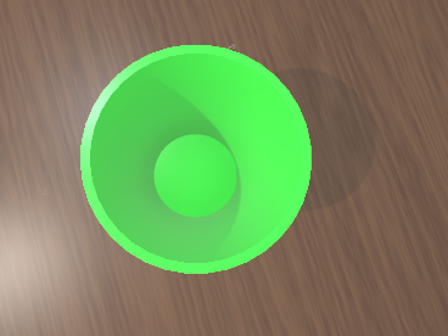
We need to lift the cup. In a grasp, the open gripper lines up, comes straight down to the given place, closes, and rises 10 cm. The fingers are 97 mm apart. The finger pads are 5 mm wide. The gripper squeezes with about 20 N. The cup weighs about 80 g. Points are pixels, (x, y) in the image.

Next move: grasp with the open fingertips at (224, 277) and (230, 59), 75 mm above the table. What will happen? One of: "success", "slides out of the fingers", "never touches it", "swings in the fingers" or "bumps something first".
success
